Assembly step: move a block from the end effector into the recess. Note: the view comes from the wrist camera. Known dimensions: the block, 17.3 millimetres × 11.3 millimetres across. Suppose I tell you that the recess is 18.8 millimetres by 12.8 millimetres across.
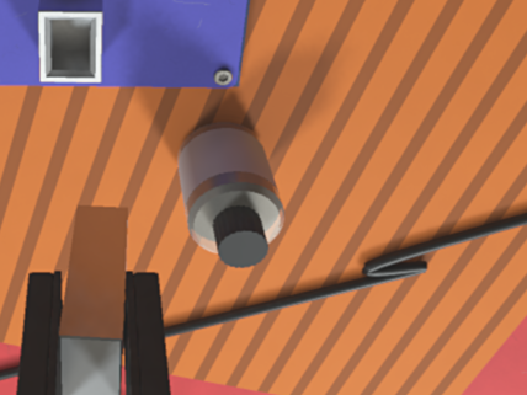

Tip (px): (102, 235)
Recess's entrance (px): (70, 48)
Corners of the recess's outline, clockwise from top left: (49, 21), (90, 22), (90, 73), (50, 73)
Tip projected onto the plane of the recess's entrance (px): (99, 58)
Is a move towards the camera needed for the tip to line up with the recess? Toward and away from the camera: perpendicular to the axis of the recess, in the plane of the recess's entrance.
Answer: Yes
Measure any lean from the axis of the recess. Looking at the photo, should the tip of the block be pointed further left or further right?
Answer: It should be pointed further left.
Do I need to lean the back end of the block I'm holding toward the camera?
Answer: No.
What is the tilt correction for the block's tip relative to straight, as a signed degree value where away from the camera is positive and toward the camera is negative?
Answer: -2°
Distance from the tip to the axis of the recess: 10.1 mm
